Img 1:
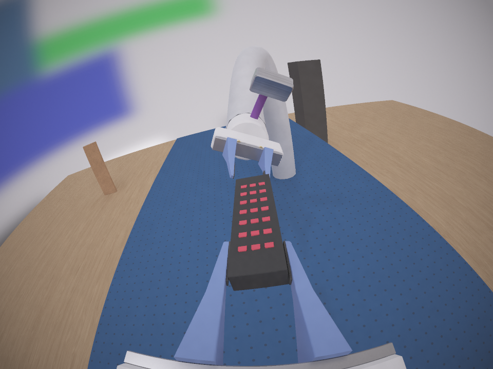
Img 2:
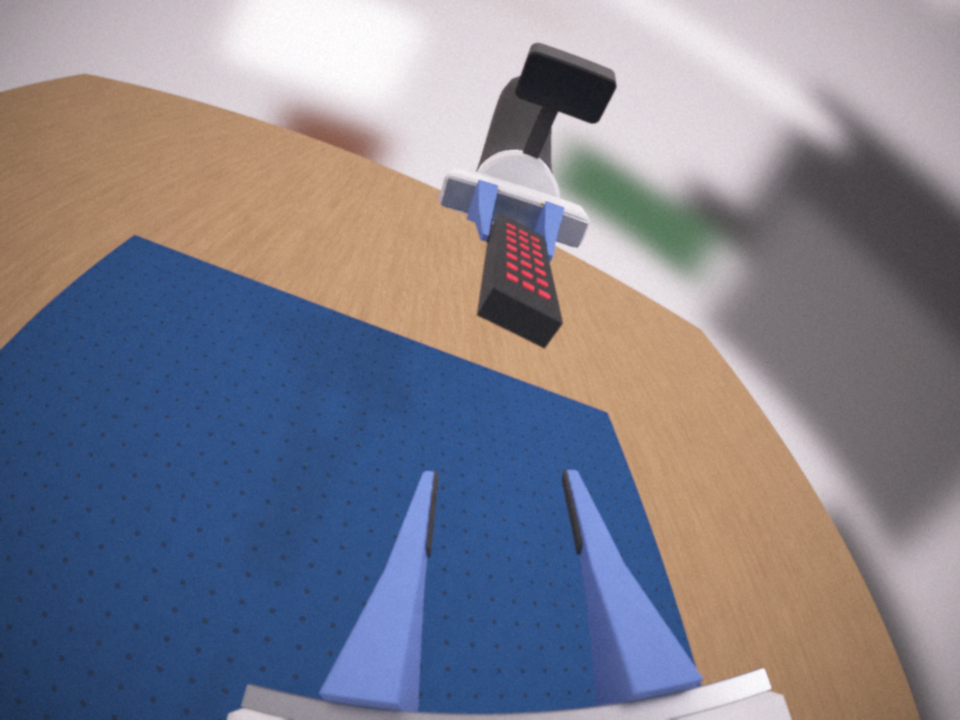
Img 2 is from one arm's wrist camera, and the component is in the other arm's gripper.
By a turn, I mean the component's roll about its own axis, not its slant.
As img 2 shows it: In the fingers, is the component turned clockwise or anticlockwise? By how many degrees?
clockwise, 10.8 degrees

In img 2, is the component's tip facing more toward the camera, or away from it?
toward

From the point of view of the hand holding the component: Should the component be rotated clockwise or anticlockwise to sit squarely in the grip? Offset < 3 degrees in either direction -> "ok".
clockwise

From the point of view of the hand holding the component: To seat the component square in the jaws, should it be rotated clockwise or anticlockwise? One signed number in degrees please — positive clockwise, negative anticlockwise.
10.8
